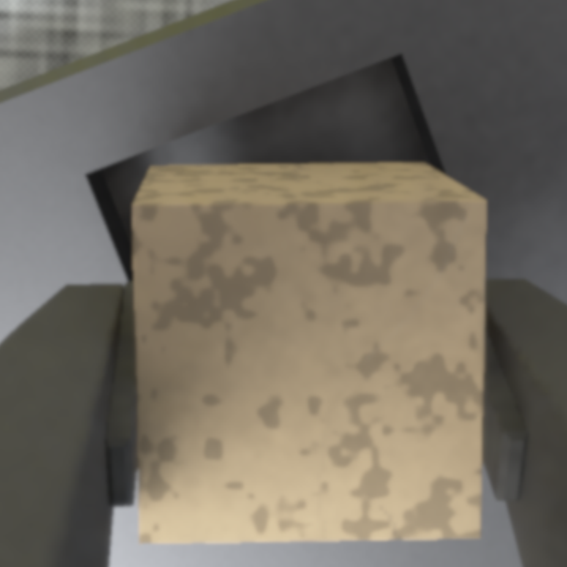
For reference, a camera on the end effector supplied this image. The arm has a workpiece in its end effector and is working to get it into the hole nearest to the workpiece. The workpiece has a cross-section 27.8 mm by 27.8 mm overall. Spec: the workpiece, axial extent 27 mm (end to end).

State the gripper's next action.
Twist the workpiece 20° counterclockwise, as seen from its back end. Then guide it straight in.
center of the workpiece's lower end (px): (288, 297)
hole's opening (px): (301, 270)
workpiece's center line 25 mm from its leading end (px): (308, 367)
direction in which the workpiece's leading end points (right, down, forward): [-0.02, -0.12, 0.99]
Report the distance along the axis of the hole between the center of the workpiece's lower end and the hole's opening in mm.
Unclear from nearly end-on: about 0 to 7 mm. A side view would settle it.
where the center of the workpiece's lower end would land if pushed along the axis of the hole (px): (287, 291)
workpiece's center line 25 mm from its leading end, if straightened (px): (298, 366)
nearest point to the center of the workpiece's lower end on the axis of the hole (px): (303, 275)
